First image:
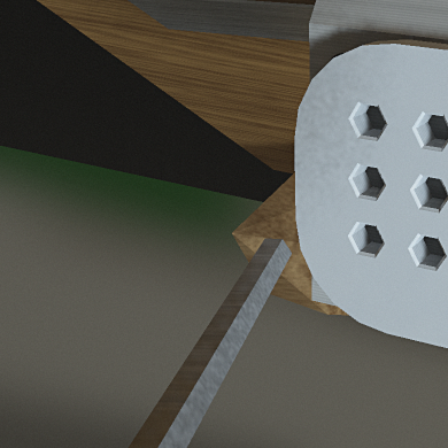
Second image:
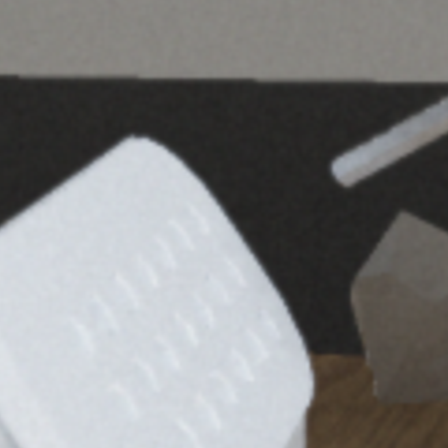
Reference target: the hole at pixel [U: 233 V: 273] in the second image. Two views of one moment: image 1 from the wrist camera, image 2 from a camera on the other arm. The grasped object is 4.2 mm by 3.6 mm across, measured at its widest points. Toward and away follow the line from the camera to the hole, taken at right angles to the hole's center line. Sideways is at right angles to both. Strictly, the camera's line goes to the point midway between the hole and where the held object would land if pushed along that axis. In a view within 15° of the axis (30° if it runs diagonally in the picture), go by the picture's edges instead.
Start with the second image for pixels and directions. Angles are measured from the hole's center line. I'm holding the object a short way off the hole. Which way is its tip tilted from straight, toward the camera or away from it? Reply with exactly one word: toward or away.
away
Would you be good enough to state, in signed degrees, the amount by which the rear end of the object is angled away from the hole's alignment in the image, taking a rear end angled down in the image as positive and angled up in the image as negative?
+4°
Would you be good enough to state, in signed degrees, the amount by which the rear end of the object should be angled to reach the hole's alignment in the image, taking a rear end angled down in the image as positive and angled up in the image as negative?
-4°
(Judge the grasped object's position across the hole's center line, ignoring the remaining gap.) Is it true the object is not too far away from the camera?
No
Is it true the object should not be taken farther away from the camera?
Yes
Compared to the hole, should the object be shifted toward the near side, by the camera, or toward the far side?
Toward the near side, 1.6 mm.
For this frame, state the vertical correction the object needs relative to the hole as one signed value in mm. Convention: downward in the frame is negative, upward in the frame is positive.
-3.3 mm
